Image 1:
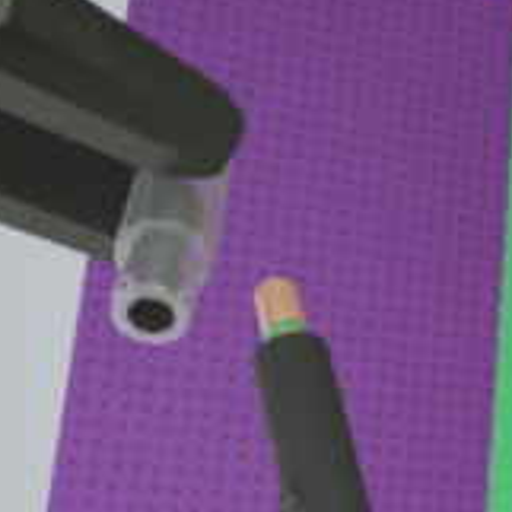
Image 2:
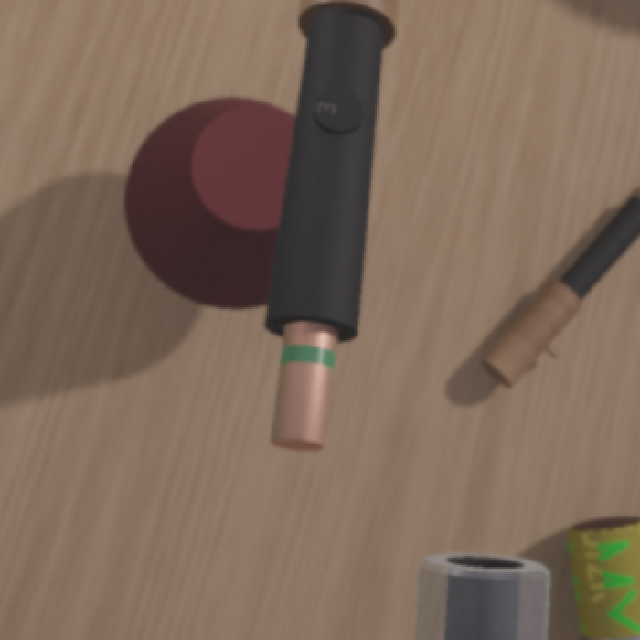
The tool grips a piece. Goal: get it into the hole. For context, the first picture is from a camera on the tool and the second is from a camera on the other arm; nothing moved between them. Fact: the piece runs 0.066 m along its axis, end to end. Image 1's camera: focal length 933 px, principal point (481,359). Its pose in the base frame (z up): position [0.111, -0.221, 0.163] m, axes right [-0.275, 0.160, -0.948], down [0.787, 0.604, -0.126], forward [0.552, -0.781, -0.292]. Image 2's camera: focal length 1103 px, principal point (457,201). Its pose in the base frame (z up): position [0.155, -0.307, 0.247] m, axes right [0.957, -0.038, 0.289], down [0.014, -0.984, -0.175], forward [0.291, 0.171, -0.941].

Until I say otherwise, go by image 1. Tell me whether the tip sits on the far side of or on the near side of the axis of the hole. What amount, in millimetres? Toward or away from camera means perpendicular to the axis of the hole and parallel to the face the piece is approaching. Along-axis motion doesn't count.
12.4 mm to the near side
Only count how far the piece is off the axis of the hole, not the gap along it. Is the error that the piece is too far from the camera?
No
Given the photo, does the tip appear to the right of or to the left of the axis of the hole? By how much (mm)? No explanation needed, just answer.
13.2 mm right
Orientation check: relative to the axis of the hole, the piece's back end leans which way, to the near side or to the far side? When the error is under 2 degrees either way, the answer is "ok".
Far side
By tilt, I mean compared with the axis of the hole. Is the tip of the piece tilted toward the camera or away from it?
toward
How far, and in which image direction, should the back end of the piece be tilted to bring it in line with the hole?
13° to the left
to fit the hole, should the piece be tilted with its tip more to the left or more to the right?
right
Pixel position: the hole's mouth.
(151,316)
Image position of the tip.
(275,292)
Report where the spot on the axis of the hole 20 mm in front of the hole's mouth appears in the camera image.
(122,438)
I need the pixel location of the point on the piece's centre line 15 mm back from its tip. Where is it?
(300,394)
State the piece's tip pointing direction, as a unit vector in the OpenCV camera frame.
[-0.30, -0.74, 0.61]
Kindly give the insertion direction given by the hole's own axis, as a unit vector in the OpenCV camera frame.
[-0.11, -0.67, 0.73]
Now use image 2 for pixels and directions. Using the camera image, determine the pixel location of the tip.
(297,445)
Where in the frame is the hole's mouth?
(485,562)
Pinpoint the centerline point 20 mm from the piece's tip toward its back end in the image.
(324,220)
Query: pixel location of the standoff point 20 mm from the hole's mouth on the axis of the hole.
(500,286)
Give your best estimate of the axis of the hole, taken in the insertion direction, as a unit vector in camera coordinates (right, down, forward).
[-0.06, 0.98, -0.17]
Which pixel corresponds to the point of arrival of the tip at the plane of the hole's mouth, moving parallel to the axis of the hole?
(290,532)
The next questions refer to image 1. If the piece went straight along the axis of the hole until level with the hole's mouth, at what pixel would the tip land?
(278,255)
